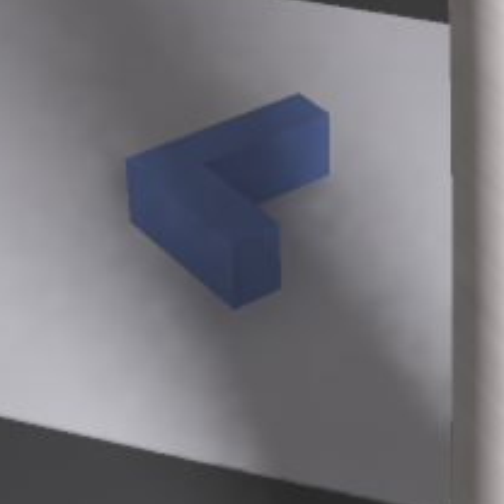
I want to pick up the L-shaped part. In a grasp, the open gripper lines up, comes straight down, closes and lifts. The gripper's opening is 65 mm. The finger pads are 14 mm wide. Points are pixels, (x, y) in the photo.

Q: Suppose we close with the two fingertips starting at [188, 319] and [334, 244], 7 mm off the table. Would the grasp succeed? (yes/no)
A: yes
